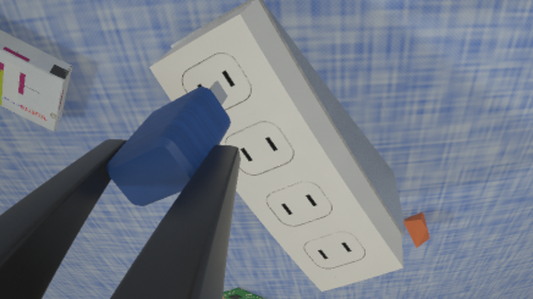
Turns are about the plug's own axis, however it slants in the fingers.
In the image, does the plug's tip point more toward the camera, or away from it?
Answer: Away

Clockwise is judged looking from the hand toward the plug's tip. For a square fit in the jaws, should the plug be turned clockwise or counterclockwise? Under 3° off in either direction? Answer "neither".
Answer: Clockwise

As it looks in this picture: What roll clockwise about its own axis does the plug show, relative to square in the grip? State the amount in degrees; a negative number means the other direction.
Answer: -26
